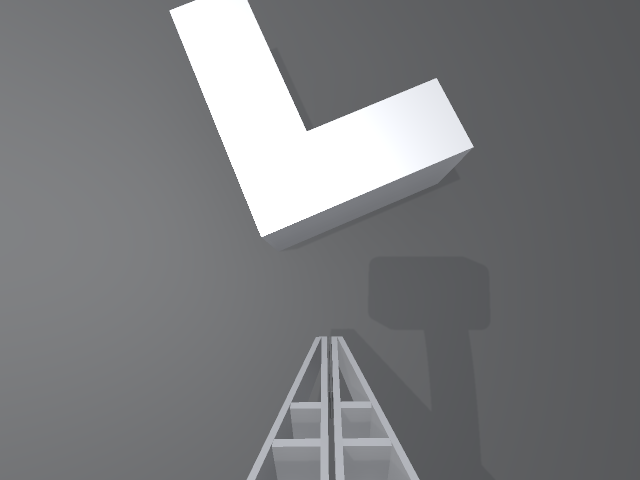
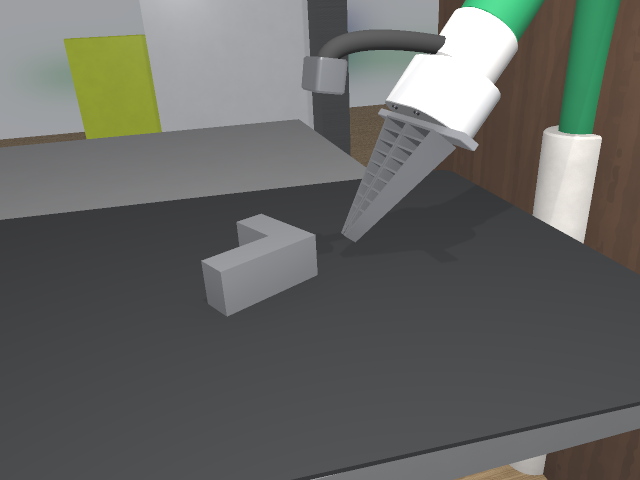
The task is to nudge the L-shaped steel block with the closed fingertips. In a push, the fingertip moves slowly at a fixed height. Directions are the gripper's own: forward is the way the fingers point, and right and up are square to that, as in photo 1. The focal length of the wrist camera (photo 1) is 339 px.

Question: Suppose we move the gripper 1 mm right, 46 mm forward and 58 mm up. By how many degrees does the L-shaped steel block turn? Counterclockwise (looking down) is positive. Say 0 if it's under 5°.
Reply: 11

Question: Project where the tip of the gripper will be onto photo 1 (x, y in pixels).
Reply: (326, 133)

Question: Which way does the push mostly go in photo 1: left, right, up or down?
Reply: up

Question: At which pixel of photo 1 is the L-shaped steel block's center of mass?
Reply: (301, 139)
